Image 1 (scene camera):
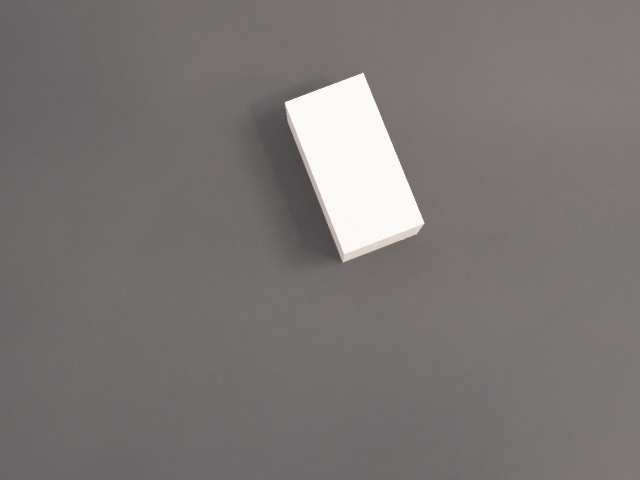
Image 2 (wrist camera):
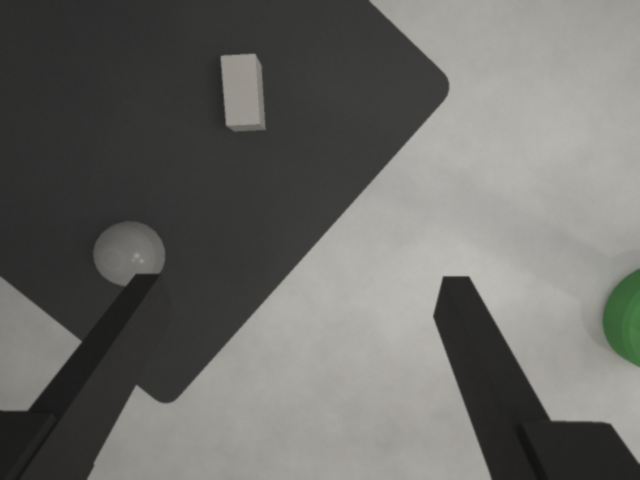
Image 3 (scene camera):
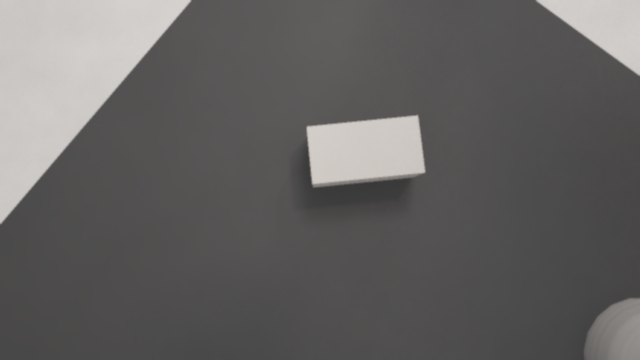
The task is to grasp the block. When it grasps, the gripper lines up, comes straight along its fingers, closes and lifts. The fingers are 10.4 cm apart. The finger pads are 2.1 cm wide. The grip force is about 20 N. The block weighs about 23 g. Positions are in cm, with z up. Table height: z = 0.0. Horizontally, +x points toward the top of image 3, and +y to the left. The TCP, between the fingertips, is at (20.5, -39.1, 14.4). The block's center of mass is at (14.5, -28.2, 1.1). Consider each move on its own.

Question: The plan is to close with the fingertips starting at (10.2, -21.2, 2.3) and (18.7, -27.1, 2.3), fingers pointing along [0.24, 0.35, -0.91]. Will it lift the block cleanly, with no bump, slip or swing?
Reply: No.

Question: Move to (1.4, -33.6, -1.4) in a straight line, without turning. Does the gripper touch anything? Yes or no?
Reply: Yes

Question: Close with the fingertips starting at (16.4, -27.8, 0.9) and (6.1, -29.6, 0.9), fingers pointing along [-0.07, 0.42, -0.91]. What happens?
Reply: It's held firmly, and lifts cleanly.

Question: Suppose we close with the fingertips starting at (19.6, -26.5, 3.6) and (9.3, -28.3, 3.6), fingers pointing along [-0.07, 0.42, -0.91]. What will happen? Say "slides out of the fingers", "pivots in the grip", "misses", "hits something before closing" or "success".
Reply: misses

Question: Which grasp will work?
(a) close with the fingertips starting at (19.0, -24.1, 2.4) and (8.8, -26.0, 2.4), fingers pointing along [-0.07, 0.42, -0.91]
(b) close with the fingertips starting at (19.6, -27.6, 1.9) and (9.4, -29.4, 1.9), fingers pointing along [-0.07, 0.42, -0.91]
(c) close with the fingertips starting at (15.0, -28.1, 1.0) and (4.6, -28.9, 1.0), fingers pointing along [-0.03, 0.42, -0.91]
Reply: (b)

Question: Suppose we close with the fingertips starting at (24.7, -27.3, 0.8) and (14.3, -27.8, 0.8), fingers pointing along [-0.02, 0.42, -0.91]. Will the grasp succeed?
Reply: No
